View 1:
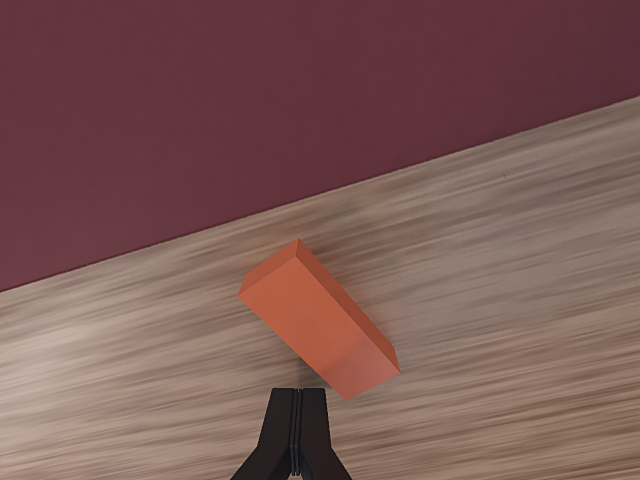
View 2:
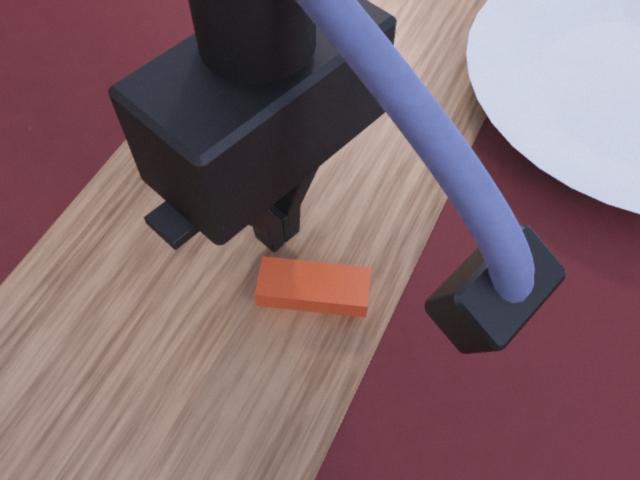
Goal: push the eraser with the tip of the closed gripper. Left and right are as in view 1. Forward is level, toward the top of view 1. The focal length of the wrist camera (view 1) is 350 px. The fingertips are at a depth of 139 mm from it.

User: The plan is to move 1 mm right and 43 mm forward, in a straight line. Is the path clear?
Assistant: No
